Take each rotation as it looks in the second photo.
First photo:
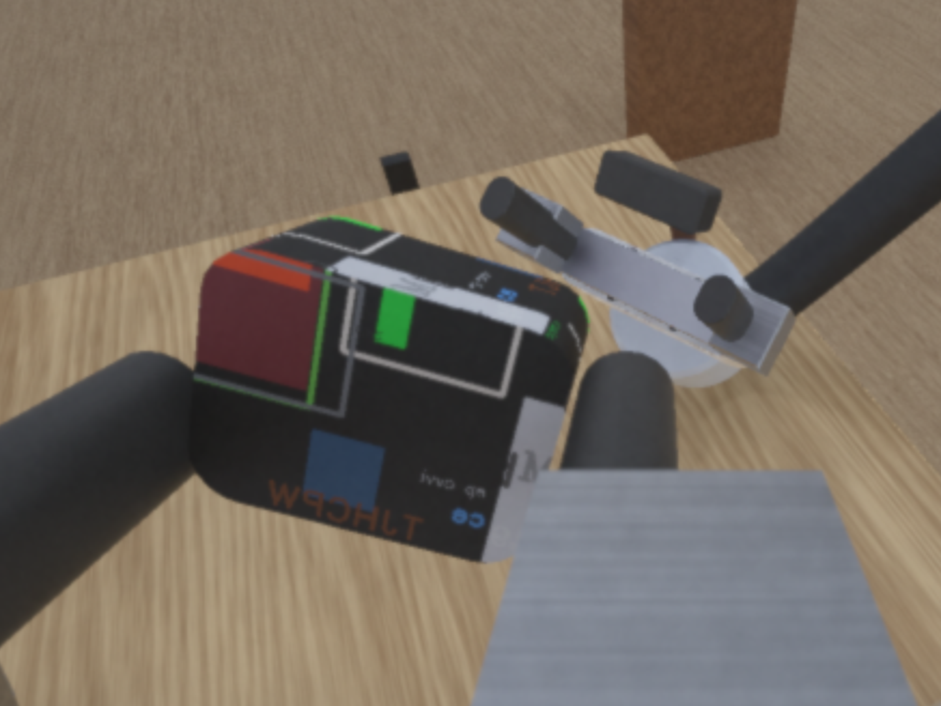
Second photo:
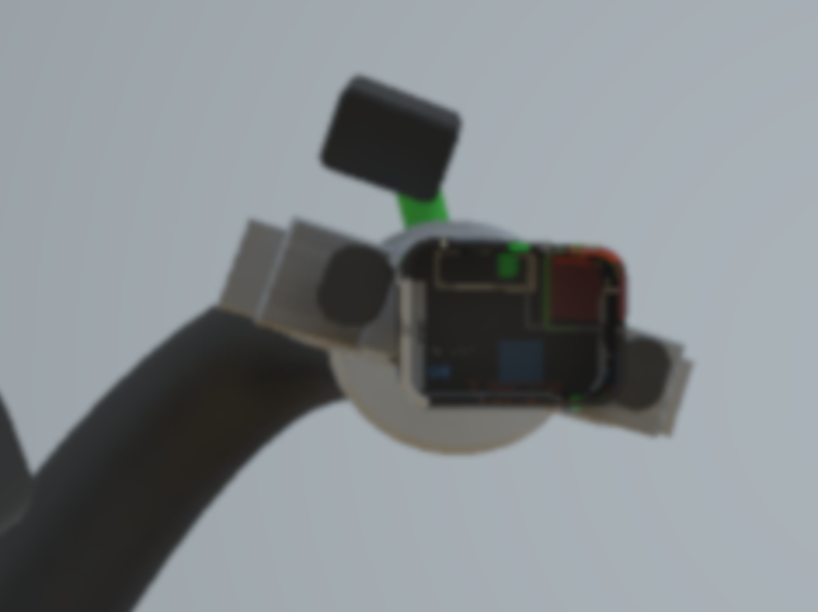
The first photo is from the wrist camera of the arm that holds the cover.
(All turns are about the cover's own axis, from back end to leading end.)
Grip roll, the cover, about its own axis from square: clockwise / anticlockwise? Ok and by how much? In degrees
anticlockwise, 17 deg
